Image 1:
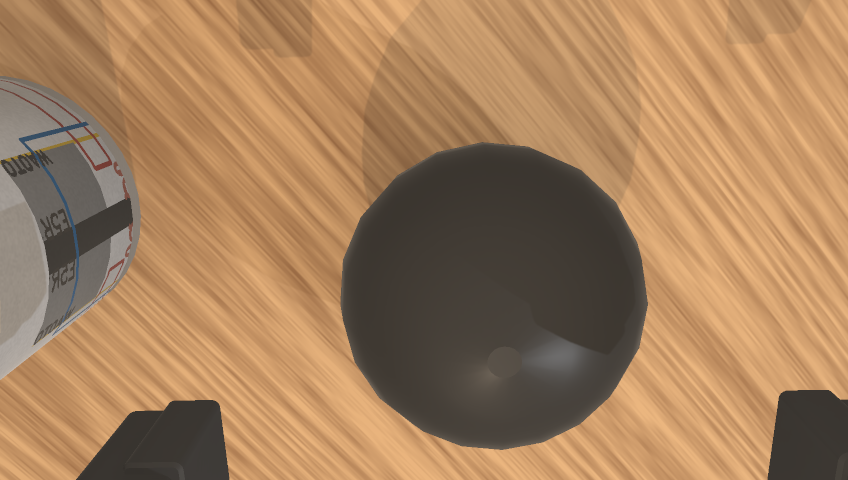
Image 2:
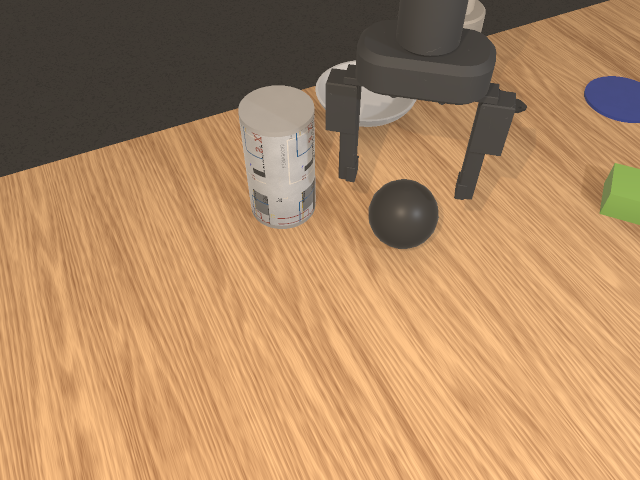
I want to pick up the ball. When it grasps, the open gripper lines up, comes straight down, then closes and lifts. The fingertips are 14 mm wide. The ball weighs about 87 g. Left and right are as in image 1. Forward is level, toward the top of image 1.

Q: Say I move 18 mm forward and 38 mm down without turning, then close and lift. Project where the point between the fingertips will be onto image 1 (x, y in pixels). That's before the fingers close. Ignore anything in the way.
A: (480, 260)

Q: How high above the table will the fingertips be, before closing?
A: 41 mm

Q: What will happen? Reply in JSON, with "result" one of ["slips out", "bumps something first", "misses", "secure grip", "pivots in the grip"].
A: {"result": "secure grip"}

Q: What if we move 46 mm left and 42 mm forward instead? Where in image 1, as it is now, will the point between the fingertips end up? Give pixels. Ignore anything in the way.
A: (178, 181)

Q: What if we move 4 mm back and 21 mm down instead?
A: (486, 397)
